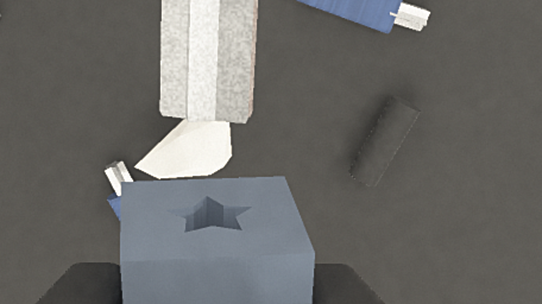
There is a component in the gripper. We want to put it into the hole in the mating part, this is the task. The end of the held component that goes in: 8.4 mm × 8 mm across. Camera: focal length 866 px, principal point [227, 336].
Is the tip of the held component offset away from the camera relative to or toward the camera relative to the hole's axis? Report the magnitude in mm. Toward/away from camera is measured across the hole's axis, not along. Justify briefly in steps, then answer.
Tip at [209, 117], hole at [210, 214]
Gap along the axis ≈ 11.6 mm
Pushed straight in, it lands at [210, 237]
Its miss has a component of 22.7 px toward the camera
Scale that way ≈ 4.47 px/mm
Offset = 22.7 / 4.47 = 5.1 mm
Final answer: Toward, 5.1 mm

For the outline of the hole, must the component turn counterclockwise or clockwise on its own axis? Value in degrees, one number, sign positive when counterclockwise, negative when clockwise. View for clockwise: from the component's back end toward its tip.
-6

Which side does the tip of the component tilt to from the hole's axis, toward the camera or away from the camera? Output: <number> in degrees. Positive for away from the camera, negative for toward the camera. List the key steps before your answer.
If it were straight, the component would be seen about 71° from end-on
It's seen about 84° from end-on
Its back end leans 84 - 71 = 13° away from the camera, so its tip points toward the camera
Final answer: -13

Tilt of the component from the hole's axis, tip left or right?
Left

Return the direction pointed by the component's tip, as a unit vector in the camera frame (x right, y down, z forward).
[-0.04, 0.94, 0.35]

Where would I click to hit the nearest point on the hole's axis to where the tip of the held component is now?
[209, 99]
